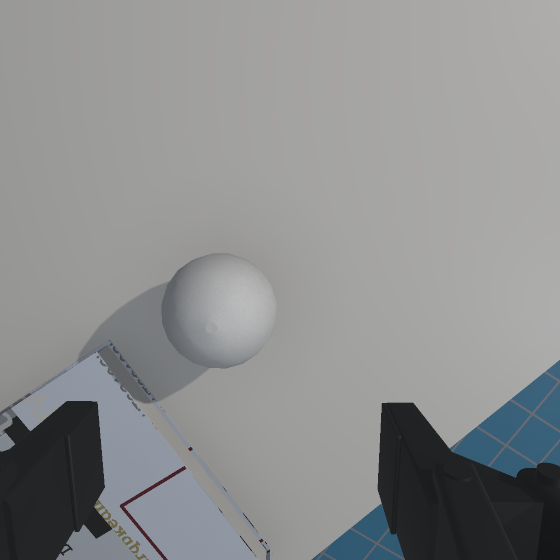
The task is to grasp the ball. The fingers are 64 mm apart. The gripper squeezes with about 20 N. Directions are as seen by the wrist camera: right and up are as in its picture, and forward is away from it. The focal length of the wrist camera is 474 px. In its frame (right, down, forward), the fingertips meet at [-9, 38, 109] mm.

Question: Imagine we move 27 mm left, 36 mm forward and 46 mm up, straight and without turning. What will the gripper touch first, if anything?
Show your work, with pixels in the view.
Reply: Path of the gripper's tip: [240, 445] to [162, 255]
Height above the table: 114 mm to 70 mm
Nothing is in the way.
Answer: Nothing
